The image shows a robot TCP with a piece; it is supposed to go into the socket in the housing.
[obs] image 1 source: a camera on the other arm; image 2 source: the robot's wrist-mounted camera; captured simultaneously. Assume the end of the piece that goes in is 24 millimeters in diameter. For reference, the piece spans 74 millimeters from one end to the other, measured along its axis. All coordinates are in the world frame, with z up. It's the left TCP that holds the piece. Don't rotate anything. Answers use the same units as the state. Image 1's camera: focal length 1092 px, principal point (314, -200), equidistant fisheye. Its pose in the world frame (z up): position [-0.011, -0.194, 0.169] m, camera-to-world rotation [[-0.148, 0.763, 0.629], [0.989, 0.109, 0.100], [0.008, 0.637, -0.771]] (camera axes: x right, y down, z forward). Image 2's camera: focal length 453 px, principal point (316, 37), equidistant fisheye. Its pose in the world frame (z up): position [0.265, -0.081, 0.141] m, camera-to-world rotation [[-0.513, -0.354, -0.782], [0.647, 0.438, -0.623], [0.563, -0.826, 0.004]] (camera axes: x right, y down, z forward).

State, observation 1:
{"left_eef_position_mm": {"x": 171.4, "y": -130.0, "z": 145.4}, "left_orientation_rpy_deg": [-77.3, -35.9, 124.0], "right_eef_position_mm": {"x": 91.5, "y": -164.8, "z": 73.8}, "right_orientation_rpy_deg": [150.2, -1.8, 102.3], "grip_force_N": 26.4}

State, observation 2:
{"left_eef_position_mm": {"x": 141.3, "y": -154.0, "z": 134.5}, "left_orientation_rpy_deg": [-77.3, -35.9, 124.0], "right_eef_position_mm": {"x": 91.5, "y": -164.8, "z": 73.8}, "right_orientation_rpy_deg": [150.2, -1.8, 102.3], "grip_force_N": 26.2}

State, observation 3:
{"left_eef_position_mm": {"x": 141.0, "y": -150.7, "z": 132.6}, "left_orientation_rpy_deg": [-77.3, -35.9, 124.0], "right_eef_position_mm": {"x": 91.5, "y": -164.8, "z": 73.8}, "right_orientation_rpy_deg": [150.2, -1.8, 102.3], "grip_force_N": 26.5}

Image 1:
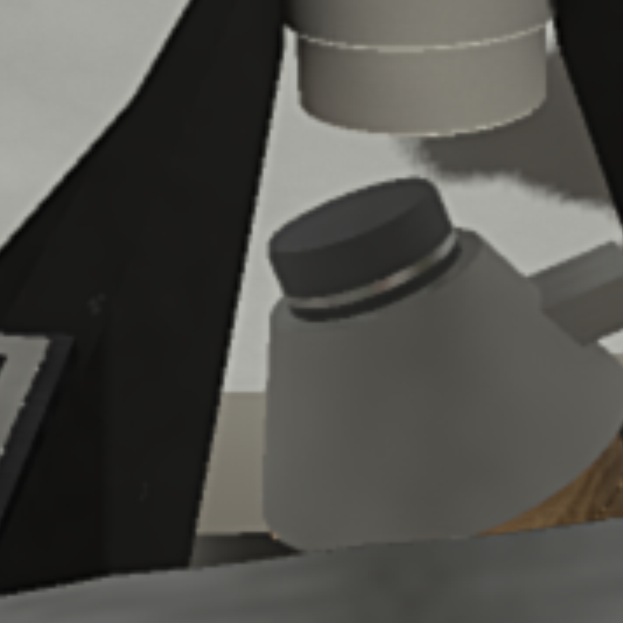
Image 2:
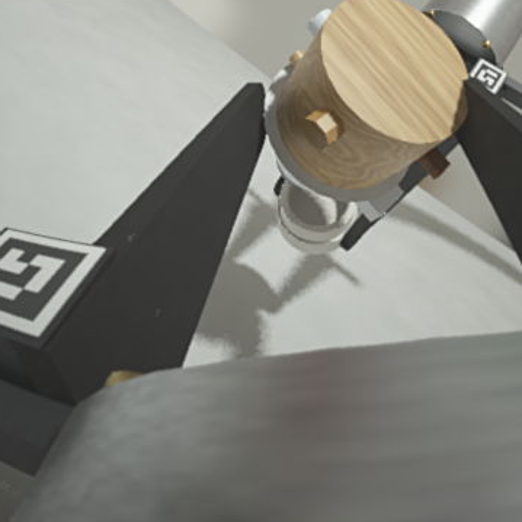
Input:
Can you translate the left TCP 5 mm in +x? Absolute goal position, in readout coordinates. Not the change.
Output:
{"x": 146.0, "y": -150.7, "z": 132.6}
